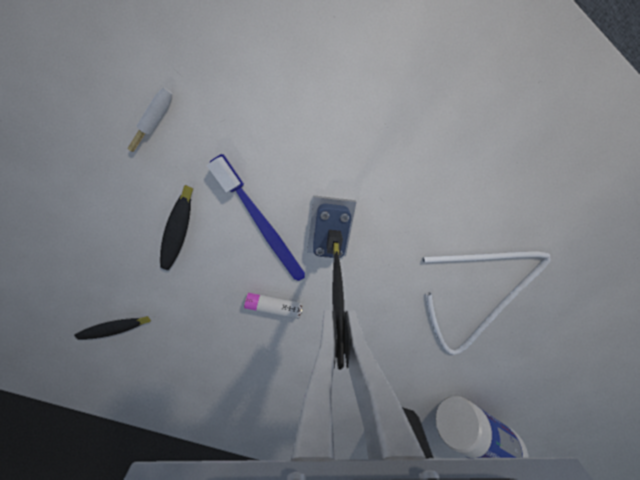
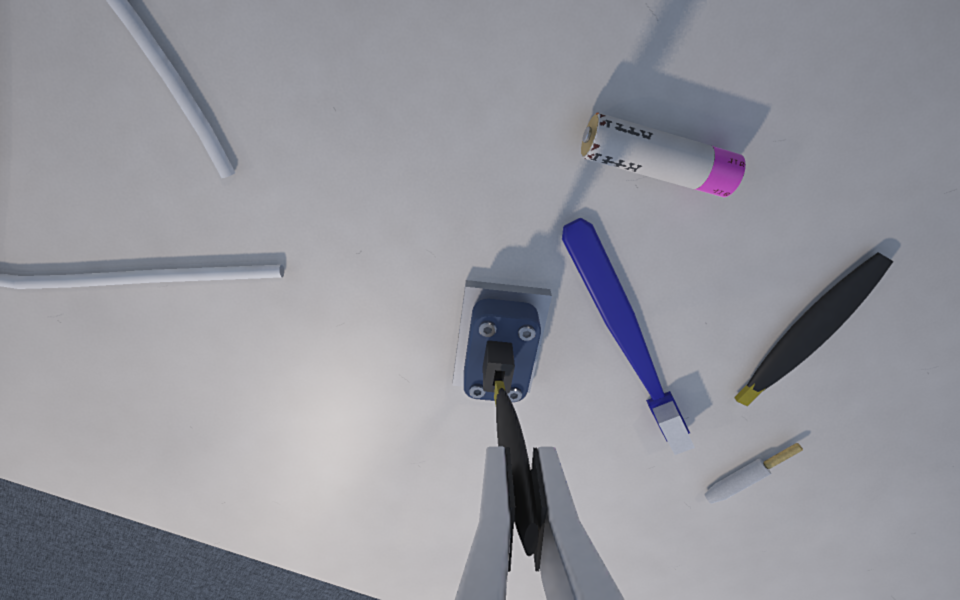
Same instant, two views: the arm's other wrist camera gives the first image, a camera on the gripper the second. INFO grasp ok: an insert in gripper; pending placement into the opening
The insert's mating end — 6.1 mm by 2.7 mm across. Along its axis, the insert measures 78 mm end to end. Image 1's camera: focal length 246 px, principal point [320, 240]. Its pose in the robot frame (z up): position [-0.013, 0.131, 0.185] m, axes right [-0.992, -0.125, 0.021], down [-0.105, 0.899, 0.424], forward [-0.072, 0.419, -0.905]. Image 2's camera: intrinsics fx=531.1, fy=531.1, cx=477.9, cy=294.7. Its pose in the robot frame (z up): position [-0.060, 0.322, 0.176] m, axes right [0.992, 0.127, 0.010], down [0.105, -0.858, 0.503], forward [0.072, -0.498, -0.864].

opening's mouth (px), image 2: [498, 378]
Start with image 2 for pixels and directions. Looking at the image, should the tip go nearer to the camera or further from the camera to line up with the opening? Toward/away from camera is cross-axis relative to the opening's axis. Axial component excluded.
nearer
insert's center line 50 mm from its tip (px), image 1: [338, 311]
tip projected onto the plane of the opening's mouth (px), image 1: [335, 243]
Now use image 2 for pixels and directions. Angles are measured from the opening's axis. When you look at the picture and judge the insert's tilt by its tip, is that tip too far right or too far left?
The tip is too far left.
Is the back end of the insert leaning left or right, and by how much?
Right, 3°
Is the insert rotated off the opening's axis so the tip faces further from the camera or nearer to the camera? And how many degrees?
further, 17°
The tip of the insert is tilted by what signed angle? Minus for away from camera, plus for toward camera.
-17°
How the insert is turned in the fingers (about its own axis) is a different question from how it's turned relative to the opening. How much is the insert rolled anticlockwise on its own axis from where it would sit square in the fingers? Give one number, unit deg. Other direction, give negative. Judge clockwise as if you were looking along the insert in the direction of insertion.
-4
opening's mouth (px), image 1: [334, 245]
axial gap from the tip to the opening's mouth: 0.0038 m
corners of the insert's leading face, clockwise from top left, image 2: [495, 380], [503, 381], [501, 397], [493, 397]
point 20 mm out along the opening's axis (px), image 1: [337, 260]
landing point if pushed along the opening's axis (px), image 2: [498, 381]
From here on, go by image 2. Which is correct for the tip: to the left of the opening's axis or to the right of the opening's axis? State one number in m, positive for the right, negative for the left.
-0.0003
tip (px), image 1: [335, 246]
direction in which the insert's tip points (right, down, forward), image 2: [-0.05, -0.22, 0.97]
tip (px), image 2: [498, 389]
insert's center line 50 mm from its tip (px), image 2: [515, 466]
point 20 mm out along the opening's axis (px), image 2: [501, 418]
